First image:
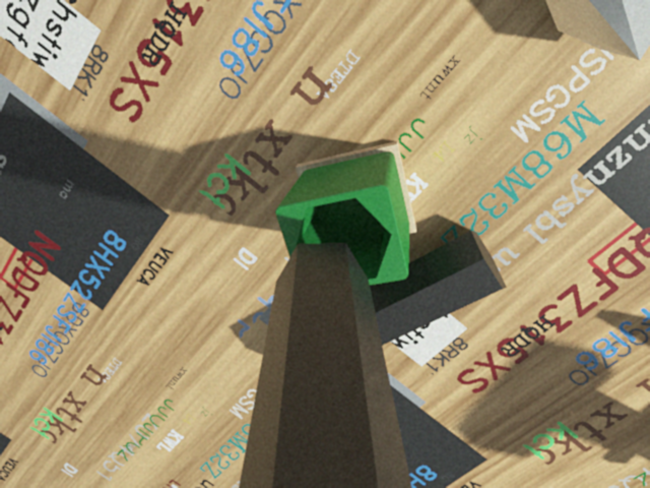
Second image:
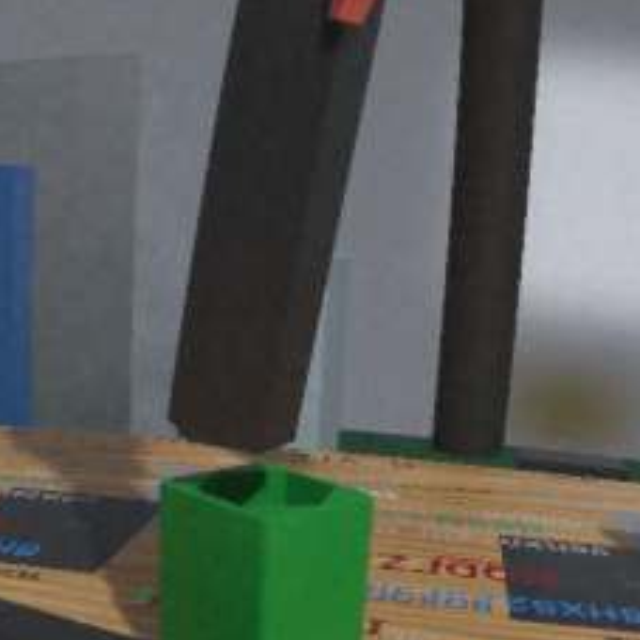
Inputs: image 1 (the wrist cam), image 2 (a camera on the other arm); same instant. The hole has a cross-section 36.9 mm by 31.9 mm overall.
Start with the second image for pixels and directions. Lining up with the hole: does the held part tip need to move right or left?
right

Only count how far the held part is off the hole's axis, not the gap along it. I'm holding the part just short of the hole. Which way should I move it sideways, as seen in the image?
Right.

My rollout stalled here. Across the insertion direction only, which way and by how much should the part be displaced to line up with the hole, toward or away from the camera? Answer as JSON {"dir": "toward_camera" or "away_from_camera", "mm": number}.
{"dir": "toward_camera", "mm": 0.7}

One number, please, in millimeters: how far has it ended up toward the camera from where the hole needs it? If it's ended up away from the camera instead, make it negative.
-0.7 mm

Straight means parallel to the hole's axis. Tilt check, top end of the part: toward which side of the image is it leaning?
Right

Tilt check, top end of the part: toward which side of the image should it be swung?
Left

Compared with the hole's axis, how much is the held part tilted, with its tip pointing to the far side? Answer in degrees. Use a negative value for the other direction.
8

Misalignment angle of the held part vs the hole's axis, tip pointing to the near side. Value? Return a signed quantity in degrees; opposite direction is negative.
-8

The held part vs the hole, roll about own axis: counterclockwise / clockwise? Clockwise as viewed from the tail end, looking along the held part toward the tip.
clockwise

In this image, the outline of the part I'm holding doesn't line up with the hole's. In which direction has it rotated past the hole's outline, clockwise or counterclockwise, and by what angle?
Clockwise, 15°.

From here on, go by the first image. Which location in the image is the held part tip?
[322, 280]

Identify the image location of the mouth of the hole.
[341, 243]

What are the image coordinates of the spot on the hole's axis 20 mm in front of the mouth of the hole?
[333, 268]

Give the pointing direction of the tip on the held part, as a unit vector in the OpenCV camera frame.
[-0.02, -0.36, 0.93]

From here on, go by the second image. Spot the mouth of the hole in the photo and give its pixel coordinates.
[266, 487]

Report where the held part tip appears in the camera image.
[230, 429]

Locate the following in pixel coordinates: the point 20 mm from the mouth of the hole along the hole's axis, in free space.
[269, 407]

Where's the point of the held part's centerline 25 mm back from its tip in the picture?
[248, 330]

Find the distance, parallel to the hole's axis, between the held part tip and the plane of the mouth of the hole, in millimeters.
14.1 mm

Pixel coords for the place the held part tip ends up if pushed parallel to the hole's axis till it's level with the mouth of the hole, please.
[228, 485]

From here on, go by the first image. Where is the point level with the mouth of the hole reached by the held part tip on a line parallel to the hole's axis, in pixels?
[328, 262]

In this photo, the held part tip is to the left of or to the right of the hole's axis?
left

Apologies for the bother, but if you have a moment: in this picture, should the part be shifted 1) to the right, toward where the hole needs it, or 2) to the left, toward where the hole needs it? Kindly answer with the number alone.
1

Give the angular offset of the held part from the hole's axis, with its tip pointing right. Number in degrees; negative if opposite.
-9

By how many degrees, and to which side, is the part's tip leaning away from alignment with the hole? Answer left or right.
9 degrees, left
